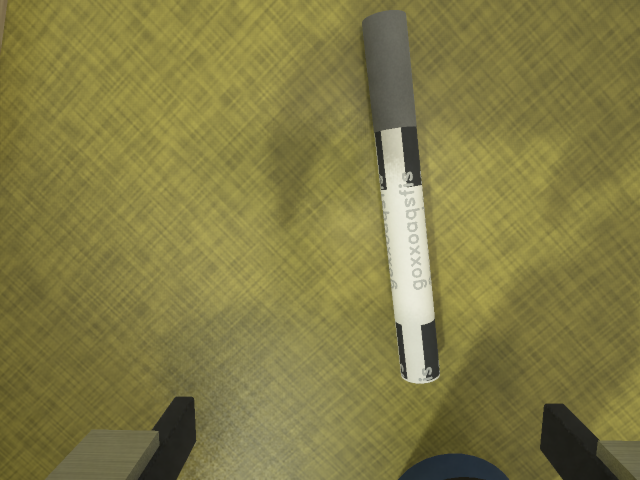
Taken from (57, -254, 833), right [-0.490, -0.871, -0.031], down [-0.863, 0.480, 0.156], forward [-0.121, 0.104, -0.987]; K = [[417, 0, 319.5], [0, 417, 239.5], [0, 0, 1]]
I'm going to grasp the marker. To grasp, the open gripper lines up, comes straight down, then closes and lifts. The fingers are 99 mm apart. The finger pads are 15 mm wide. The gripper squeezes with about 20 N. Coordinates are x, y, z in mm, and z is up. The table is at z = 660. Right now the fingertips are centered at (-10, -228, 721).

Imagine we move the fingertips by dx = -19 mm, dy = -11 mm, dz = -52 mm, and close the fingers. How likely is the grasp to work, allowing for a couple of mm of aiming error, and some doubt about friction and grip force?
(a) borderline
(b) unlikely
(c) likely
a

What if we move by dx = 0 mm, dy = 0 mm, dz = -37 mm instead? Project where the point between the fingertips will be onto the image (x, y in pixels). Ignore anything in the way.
(358, 364)

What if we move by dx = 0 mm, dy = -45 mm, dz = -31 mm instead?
(472, 313)

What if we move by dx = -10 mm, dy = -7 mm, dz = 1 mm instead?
(403, 440)
